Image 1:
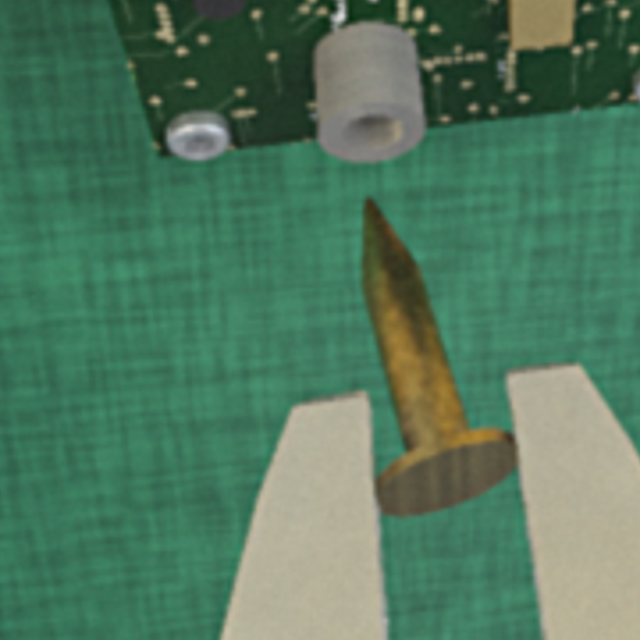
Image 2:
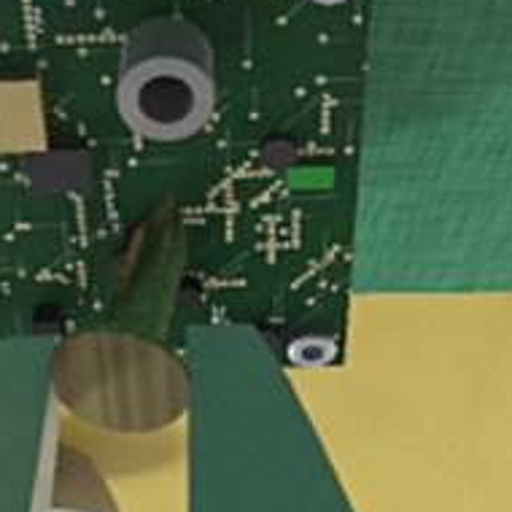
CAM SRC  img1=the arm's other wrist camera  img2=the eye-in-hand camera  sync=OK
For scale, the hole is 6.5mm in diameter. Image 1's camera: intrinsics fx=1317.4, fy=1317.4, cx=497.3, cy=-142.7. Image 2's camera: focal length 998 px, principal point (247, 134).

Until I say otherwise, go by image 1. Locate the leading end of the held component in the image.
(368, 199)
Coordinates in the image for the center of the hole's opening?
(372, 133)
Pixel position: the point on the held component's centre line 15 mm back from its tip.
(410, 345)
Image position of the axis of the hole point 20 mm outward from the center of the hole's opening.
(388, 317)
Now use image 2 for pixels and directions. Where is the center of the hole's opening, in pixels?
(165, 99)
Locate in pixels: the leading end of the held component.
(174, 193)
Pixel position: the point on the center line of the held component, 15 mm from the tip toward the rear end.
(146, 289)
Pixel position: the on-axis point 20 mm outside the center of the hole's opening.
(163, 207)
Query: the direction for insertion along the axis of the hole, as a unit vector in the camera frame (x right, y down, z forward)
[-0.05, -0.55, 0.83]
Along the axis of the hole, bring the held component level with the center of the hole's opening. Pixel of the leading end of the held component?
(175, 138)
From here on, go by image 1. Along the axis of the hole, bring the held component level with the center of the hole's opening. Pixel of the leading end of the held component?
(360, 104)
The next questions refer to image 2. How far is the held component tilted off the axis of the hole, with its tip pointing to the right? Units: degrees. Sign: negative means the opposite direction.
10
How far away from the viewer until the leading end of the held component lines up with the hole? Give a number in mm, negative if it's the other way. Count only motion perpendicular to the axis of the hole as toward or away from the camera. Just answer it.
-5.3
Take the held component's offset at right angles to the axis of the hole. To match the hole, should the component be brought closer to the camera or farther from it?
Closer
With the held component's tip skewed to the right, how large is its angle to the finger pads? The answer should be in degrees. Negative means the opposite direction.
10
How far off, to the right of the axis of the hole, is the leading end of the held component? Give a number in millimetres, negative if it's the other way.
1.2
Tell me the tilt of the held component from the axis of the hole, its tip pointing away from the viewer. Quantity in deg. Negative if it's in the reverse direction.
-1
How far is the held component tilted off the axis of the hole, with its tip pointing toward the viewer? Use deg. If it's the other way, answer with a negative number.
1
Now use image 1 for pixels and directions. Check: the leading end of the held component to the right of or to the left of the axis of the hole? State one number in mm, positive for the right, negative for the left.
-0.9
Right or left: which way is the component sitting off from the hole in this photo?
left
